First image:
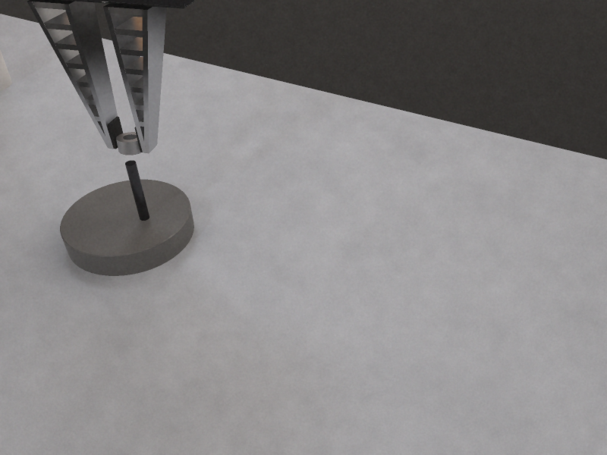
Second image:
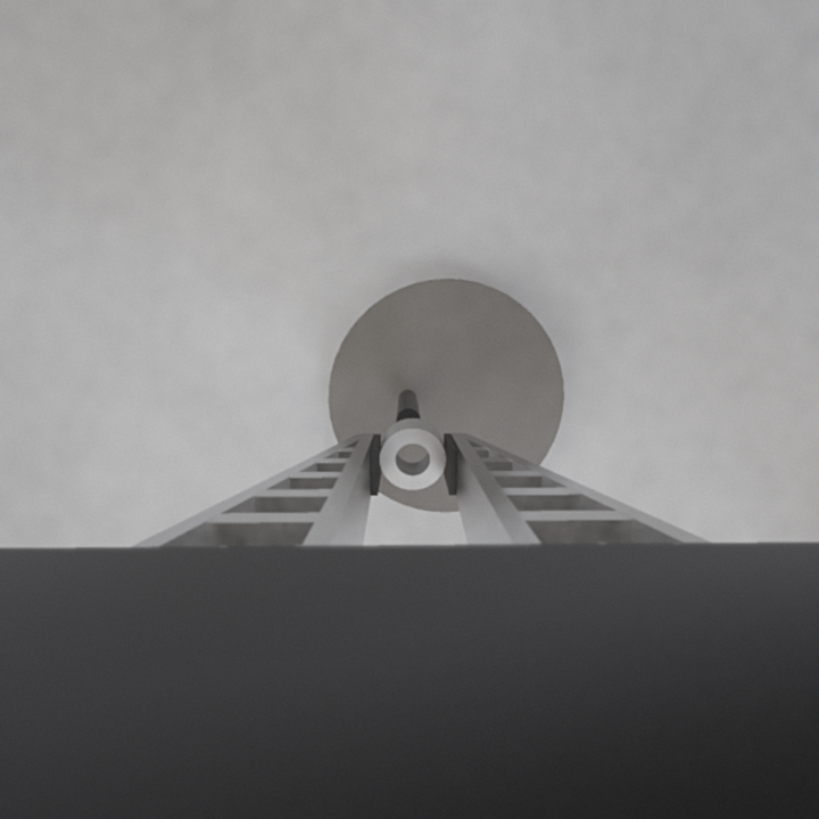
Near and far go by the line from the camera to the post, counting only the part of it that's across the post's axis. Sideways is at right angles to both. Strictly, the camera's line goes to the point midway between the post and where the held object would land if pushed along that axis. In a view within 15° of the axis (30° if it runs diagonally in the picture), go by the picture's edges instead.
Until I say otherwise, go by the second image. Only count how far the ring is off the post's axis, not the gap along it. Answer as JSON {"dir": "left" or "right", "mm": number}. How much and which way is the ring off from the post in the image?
{"dir": "right", "mm": 1}

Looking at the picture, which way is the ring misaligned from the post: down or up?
Down

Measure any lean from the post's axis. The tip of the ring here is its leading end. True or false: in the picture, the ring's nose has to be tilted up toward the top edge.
False
